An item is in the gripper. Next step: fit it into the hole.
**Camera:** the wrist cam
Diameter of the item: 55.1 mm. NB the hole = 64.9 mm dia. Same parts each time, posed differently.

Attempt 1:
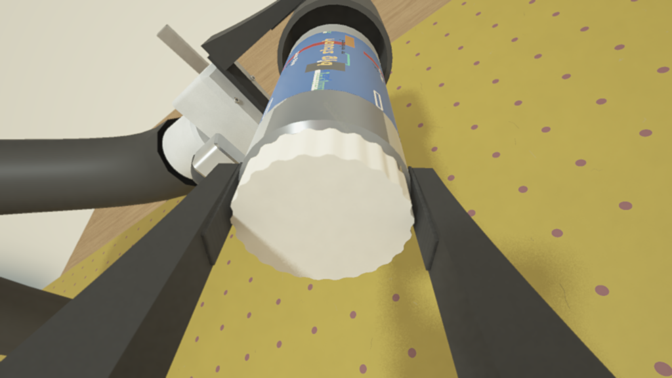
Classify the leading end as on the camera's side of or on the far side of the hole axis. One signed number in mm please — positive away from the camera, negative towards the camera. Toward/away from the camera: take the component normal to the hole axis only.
1.9
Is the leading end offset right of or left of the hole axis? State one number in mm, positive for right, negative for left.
-0.2
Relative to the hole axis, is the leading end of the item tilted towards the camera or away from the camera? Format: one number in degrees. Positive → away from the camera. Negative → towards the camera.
0
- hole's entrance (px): (334, 64)
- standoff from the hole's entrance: 11.9 mm

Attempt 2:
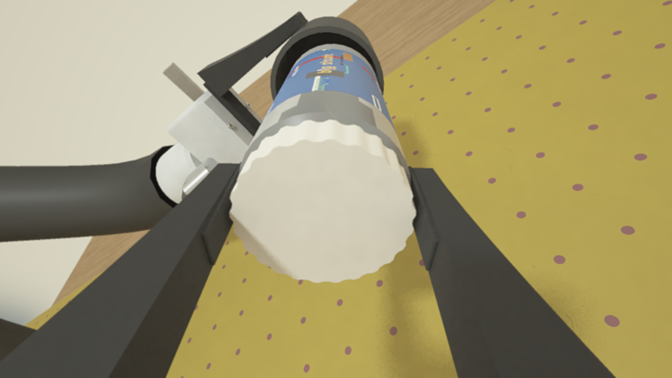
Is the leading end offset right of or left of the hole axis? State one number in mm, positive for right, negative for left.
3.5
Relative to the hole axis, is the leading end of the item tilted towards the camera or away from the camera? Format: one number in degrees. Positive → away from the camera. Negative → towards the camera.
0
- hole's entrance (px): (327, 89)
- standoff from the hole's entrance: 4.8 mm

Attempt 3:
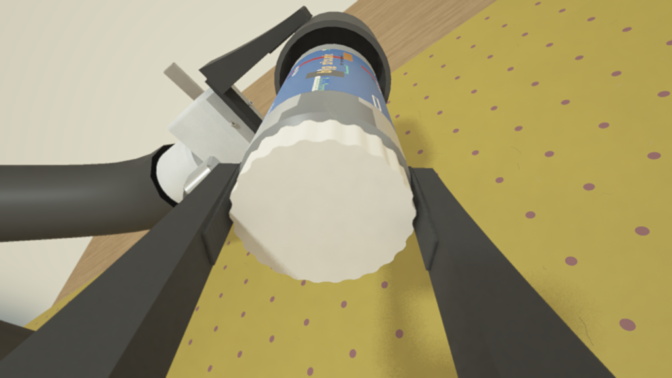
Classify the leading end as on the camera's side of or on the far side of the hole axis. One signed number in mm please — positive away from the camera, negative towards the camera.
3.6
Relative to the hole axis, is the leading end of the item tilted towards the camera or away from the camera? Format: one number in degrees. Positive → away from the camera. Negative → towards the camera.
0
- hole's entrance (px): (332, 86)
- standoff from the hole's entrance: 0.8 mm

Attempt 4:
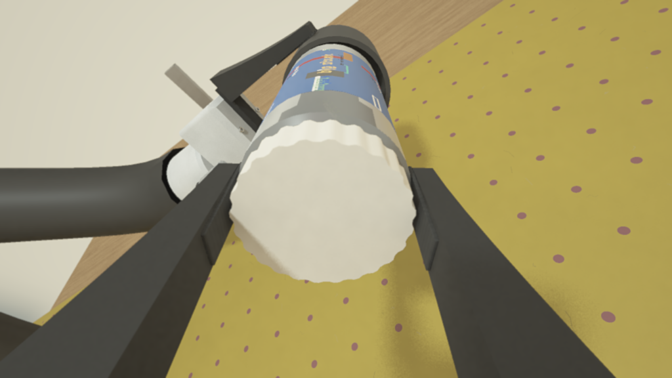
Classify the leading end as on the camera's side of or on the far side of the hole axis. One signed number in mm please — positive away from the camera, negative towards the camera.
-5.6
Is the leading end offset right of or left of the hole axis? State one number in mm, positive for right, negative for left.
-2.4
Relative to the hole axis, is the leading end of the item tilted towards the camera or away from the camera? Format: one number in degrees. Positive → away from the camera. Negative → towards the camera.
0
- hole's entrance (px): (336, 96)
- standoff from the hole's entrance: 11.1 mm

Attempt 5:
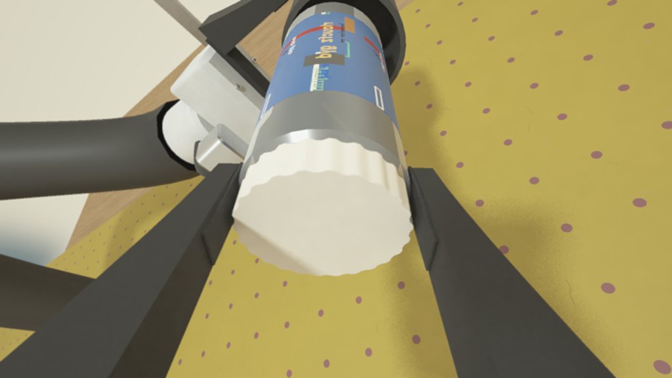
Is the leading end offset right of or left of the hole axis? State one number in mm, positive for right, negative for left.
-6.0
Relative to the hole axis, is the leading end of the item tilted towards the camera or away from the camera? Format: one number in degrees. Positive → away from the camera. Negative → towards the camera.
0
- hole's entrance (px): (343, 53)
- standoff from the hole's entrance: 3.4 mm
